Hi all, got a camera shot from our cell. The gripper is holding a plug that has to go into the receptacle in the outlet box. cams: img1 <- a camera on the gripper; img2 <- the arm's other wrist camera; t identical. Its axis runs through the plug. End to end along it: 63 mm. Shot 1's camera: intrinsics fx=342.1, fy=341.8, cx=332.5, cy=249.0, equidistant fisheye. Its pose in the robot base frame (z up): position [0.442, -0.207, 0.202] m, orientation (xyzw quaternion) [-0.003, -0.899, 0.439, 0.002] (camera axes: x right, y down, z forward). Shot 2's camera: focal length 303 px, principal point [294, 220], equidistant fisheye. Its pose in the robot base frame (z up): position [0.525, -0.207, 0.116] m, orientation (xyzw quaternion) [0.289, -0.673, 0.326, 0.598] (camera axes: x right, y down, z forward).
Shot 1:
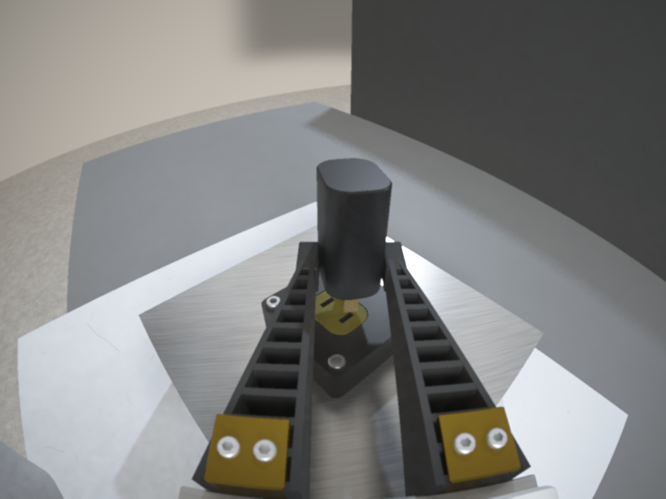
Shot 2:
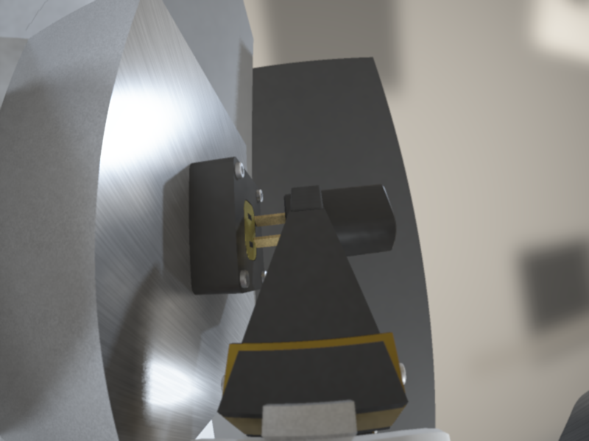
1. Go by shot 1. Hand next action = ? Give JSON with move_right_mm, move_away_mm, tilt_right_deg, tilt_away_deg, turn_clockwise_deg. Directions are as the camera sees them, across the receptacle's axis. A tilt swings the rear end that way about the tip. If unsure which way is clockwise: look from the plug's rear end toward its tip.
{"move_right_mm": -4.7, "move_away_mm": -5.0, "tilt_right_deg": 0, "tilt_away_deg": -3, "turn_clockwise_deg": -30}
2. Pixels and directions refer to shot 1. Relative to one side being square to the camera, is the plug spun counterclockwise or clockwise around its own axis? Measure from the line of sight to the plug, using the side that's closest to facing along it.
counterclockwise
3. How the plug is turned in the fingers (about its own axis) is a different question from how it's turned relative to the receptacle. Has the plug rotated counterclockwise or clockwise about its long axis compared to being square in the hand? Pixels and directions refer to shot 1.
counterclockwise
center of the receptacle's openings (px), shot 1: [336, 309]
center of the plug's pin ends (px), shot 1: [347, 301]
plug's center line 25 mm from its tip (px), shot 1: [349, 258]
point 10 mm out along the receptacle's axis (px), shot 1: [336, 294]
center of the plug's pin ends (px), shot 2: [254, 231]
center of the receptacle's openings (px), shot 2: [250, 230]
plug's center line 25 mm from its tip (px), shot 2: [307, 226]
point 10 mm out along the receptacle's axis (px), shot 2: [272, 228]
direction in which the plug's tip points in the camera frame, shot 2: [-0.99, 0.11, 0.03]
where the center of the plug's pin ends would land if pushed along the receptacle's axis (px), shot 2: [253, 232]
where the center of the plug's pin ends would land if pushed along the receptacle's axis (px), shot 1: [347, 302]
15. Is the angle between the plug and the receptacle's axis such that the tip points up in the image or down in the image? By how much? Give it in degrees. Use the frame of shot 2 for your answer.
1.3° down
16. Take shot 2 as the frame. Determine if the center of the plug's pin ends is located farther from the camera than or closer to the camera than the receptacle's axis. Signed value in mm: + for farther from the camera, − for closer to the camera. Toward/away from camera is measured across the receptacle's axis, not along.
6.8
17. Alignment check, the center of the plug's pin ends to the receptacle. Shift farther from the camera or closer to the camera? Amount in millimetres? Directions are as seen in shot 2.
6.8 mm closer
